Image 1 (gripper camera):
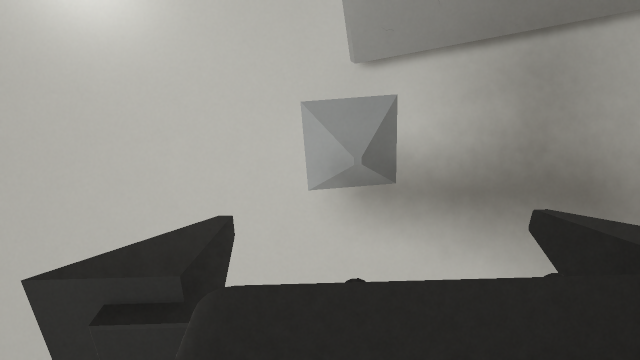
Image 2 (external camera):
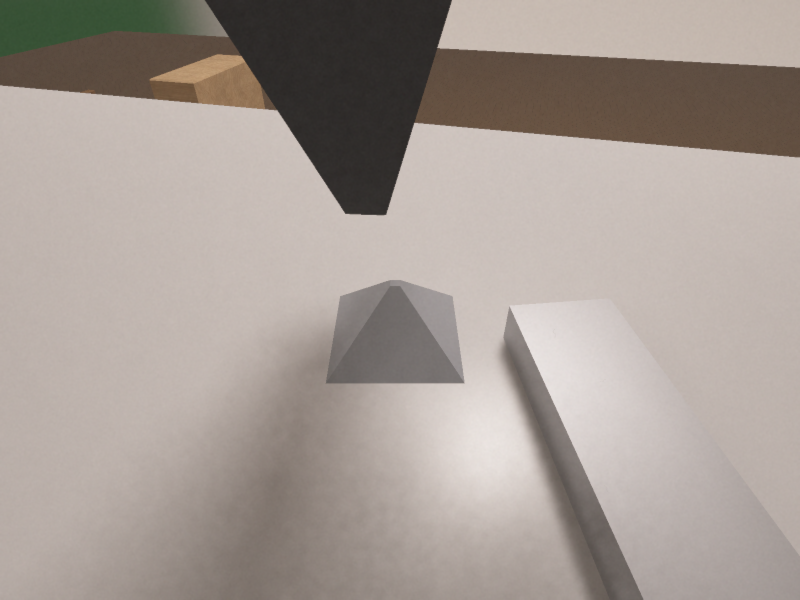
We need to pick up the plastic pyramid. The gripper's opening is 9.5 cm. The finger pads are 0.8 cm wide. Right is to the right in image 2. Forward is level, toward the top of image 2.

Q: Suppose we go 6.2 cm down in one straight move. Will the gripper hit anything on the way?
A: No
